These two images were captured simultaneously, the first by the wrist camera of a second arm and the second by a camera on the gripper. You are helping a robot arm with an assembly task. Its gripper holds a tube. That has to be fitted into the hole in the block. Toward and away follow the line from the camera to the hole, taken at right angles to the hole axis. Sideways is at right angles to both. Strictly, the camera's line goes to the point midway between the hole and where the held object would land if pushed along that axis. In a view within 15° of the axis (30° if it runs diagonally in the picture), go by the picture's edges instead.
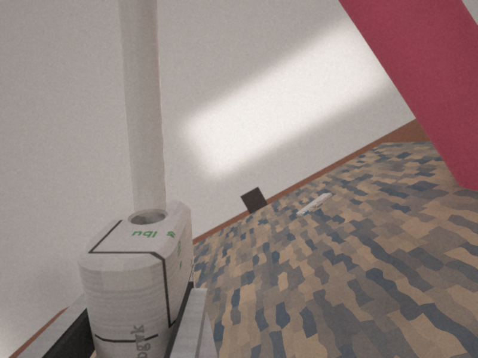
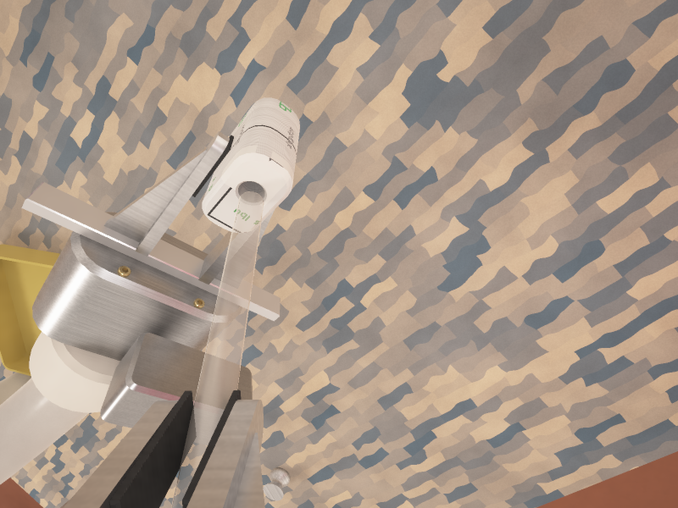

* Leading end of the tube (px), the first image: [150, 211]
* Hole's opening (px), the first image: [148, 216]
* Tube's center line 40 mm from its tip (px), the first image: [140, 49]
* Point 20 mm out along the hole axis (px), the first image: [140, 143]
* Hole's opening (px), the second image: [251, 193]
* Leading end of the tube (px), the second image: [251, 200]
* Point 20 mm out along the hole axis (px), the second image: [241, 234]
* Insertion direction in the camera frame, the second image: [-0.01, -0.72, 0.69]
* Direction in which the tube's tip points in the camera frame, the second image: [-0.05, -0.72, 0.69]
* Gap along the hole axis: 2 mm
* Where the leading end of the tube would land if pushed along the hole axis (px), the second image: [252, 196]
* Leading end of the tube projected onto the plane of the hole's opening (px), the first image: [151, 217]
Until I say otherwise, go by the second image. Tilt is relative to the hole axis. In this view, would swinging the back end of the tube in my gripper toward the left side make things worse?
No
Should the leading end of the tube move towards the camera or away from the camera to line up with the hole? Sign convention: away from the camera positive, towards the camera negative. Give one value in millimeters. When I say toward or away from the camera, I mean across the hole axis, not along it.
-1
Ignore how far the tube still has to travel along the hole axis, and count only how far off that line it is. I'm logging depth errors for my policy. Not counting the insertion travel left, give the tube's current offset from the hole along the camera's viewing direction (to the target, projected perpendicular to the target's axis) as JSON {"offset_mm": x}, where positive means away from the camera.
{"offset_mm": 1}
